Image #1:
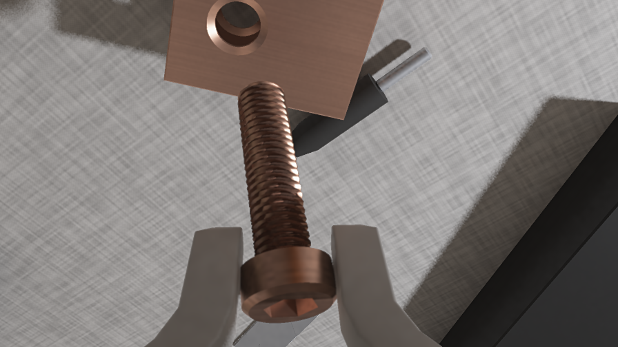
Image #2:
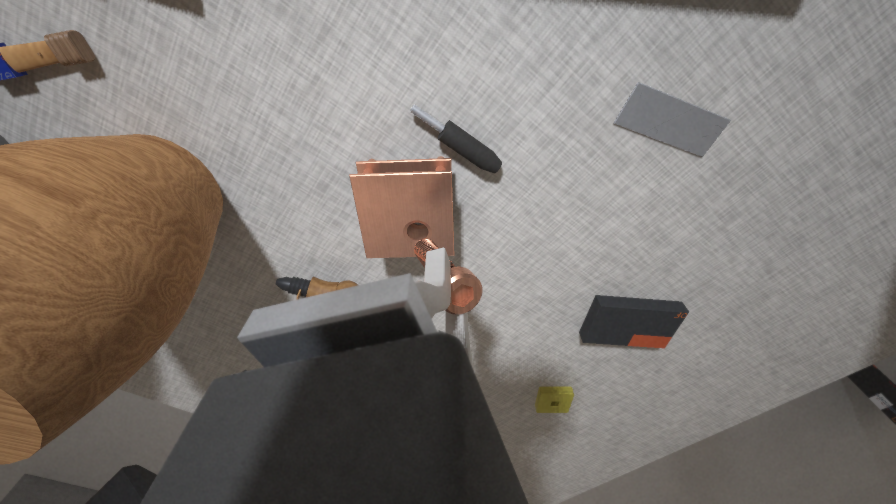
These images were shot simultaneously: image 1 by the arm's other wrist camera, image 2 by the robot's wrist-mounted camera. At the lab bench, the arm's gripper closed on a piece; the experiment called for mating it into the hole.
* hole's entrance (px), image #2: [417, 232]
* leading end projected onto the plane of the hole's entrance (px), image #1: [264, 54]
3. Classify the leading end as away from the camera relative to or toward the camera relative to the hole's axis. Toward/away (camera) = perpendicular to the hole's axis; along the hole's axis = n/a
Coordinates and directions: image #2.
toward
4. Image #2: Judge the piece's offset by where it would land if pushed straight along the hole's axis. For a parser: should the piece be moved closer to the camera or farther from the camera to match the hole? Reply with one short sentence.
It should be moved farther from the camera.
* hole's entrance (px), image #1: [237, 25]
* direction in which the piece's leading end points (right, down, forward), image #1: [-0.15, -0.82, 0.55]
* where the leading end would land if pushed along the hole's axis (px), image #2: [427, 219]
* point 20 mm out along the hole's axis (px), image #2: [414, 256]
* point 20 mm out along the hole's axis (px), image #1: [230, 55]
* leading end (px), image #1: [260, 96]
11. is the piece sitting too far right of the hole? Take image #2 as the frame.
yes
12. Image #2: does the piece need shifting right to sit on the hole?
no
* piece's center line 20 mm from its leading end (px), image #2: [438, 266]
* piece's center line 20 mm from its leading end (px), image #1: [272, 176]
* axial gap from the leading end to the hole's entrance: 24.8 mm
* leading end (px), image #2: [424, 248]
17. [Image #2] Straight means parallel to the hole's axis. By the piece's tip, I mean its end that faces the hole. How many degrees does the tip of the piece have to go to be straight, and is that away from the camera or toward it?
16°, toward the camera
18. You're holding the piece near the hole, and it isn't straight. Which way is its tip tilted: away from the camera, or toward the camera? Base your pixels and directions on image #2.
away
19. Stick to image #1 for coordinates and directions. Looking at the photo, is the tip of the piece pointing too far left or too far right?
It's pointing too far left.
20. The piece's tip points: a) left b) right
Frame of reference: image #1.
a
